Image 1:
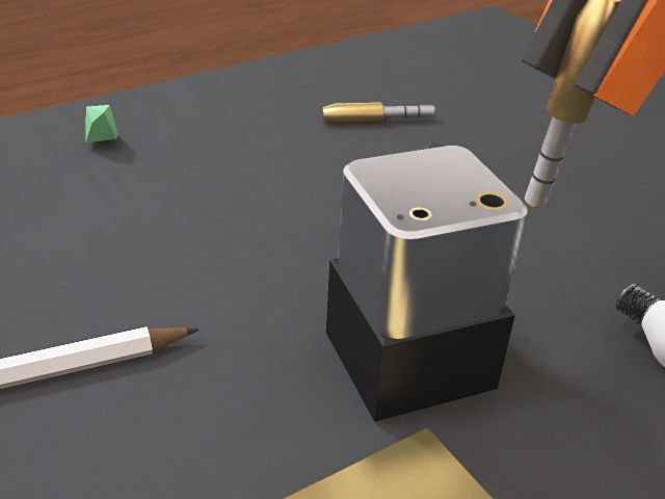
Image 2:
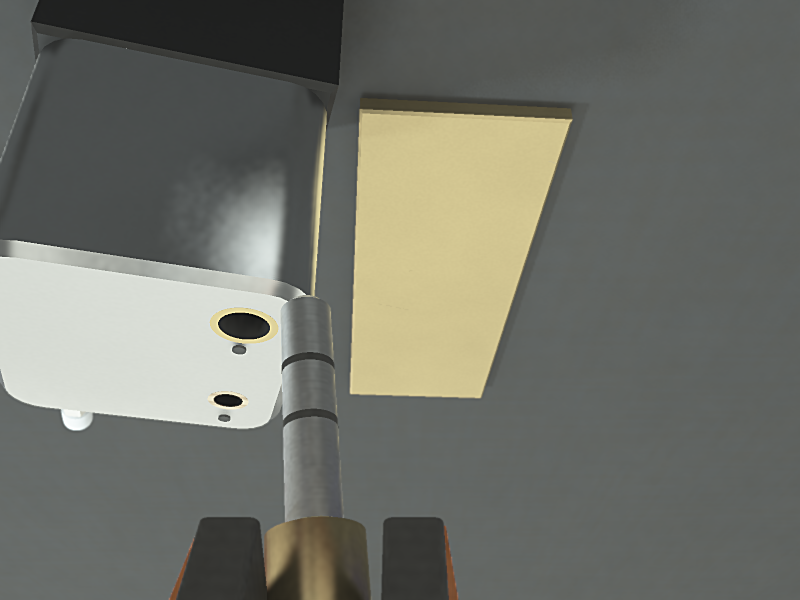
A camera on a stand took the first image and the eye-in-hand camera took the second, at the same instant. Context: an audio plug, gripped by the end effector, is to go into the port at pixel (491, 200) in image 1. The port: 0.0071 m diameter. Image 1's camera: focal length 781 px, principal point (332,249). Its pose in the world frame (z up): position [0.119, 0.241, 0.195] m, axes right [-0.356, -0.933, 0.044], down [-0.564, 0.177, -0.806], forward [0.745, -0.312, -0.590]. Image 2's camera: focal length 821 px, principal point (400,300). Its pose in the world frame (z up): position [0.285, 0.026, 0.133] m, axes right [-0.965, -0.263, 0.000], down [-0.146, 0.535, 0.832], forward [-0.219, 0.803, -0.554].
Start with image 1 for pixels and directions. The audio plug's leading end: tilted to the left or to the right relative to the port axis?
left
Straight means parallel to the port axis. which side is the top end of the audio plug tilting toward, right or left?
right
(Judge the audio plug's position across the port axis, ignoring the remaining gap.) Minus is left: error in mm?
12.0 mm
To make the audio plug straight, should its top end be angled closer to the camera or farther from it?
It should be angled farther from the camera.
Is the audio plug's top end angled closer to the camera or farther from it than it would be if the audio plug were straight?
It's angled closer to the camera.
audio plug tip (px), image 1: (534,202)
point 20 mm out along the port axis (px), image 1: (503,140)
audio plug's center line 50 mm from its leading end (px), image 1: (591,42)
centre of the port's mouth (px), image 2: (244,326)
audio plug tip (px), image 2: (305,305)
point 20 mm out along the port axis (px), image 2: (227,463)
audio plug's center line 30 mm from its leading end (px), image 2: (315,535)
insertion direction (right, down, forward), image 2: [0.00, -0.83, 0.55]
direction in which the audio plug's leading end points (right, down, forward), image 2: [-0.10, -0.82, 0.57]
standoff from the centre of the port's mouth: 1.6 mm
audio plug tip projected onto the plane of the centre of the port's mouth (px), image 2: (306,294)
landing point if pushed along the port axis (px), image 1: (533,207)
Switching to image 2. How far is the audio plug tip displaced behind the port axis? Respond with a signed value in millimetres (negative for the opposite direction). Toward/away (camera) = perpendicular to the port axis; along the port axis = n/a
-9.3
